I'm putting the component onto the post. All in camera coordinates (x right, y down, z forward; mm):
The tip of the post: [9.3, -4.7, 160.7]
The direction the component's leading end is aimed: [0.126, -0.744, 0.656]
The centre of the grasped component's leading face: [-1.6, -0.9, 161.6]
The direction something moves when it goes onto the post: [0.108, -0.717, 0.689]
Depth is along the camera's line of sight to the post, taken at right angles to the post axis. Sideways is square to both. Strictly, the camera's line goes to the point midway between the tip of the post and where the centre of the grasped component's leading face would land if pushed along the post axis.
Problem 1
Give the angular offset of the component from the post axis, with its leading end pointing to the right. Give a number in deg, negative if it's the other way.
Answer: +1

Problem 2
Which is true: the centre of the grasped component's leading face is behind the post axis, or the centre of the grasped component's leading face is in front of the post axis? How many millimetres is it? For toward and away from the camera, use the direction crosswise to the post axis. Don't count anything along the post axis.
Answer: 4.1 mm behind

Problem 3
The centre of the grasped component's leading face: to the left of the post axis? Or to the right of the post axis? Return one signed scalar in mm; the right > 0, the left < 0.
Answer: -10.3

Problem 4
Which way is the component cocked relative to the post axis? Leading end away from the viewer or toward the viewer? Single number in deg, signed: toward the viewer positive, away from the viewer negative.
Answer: +3
